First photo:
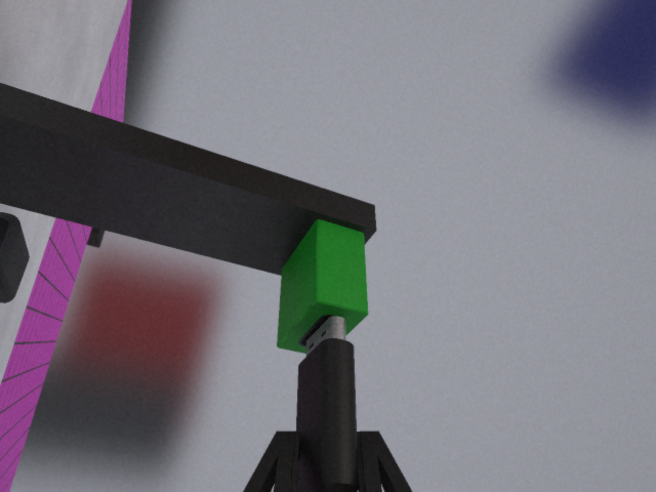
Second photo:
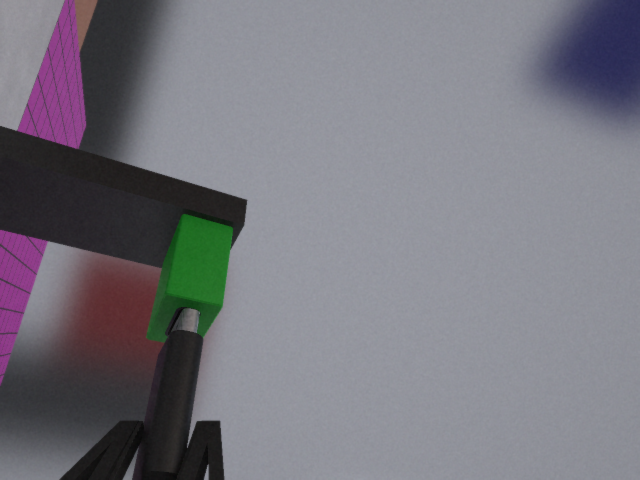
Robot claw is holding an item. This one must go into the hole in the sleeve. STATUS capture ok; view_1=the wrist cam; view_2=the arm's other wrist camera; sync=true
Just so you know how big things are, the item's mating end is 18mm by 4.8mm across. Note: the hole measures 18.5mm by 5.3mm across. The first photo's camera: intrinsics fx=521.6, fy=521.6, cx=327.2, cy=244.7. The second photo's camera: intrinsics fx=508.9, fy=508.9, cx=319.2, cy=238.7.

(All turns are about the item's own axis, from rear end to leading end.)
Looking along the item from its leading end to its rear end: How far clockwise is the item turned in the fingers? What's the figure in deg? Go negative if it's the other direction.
-26
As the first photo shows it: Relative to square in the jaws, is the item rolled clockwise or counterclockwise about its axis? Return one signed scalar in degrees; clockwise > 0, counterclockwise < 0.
26
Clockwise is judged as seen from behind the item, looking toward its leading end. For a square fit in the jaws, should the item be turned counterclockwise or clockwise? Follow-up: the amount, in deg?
Counterclockwise, 26°
